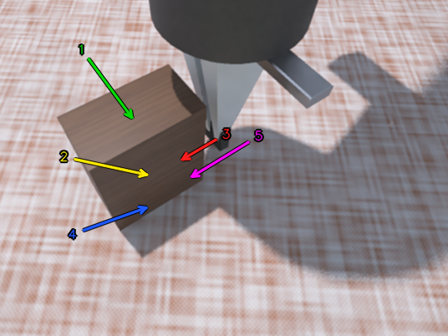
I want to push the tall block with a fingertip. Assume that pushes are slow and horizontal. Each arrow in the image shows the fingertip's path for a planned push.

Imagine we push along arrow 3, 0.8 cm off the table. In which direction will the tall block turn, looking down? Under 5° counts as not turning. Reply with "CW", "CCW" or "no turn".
no turn
